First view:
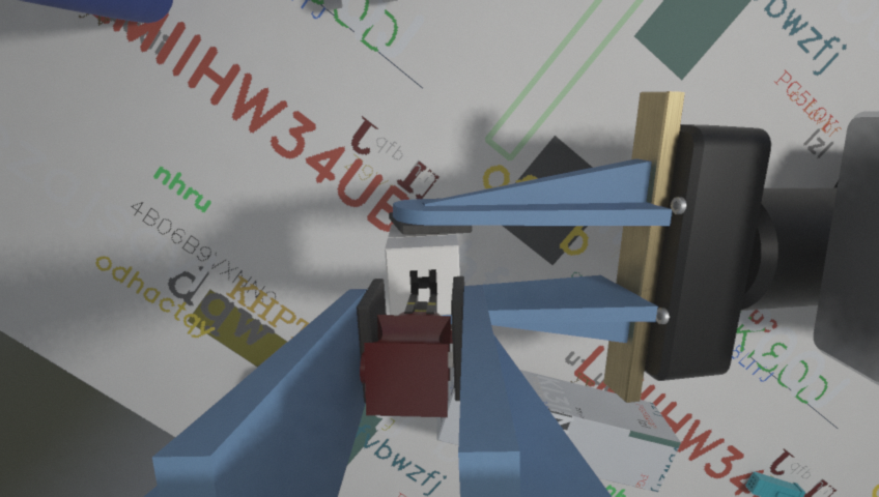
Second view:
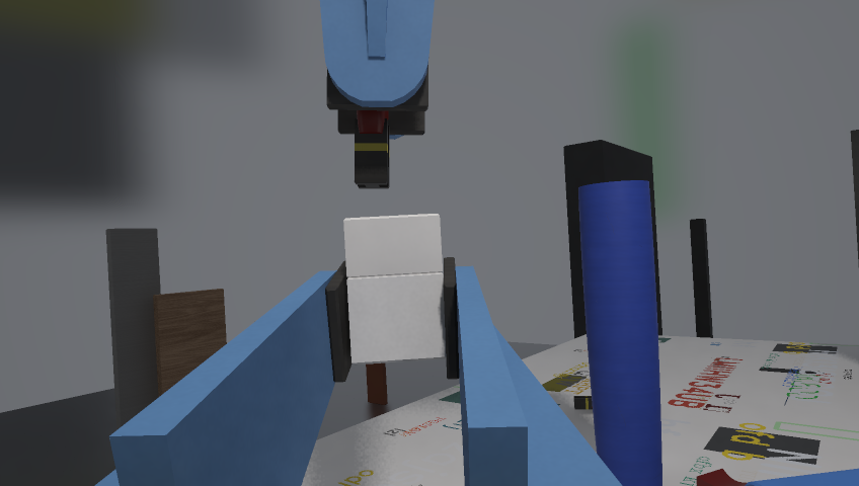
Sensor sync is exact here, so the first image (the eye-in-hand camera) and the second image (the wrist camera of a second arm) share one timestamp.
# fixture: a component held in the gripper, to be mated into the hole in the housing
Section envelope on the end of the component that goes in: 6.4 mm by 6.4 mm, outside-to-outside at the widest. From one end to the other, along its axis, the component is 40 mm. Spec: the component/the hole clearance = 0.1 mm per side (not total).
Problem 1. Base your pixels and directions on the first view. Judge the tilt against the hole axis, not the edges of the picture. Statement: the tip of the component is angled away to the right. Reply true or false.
true

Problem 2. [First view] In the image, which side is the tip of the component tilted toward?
Right

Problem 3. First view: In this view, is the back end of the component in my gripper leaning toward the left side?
Yes

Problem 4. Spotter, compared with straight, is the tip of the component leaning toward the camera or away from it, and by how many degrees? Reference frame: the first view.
Away from the camera, 3°

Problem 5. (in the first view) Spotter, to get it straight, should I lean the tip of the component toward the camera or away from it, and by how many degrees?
Toward the camera, 3°

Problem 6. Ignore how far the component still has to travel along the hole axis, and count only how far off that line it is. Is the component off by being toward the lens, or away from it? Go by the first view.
Away from the lens, 4 mm.
